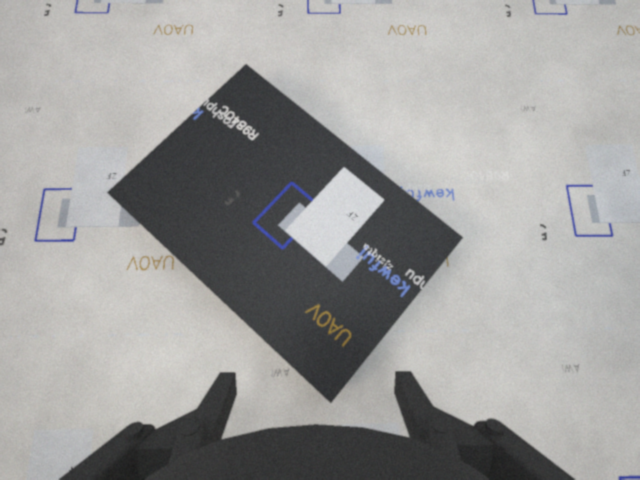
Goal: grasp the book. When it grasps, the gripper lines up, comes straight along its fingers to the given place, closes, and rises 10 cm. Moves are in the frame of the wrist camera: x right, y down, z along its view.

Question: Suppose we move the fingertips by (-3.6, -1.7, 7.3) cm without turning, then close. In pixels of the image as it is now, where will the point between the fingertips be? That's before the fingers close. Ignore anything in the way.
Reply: (256, 298)

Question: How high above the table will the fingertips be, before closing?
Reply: 1.4 cm

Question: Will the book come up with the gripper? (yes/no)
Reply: no
